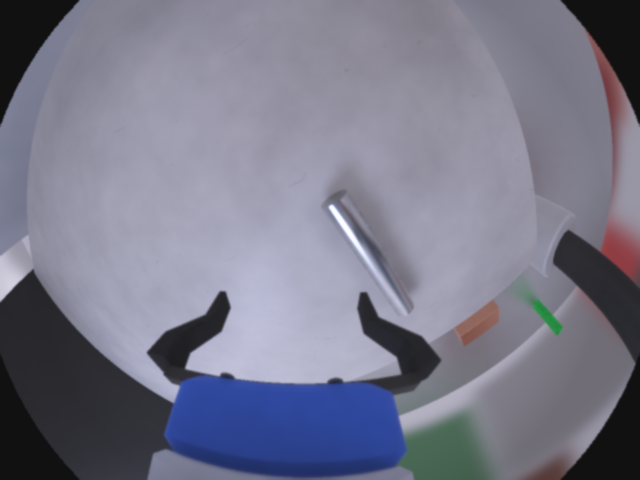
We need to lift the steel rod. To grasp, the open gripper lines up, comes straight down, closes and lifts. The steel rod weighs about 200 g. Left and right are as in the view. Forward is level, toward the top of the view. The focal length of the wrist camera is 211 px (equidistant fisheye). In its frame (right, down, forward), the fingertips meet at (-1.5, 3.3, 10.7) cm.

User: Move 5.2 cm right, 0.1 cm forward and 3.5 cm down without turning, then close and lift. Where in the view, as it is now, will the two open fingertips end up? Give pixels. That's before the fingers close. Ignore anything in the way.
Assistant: (320, 263) and (417, 261)

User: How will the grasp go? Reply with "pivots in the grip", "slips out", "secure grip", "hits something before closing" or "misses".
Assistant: secure grip

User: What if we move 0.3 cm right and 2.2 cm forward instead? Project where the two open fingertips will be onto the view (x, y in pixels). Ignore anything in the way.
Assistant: (224, 267) and (369, 267)
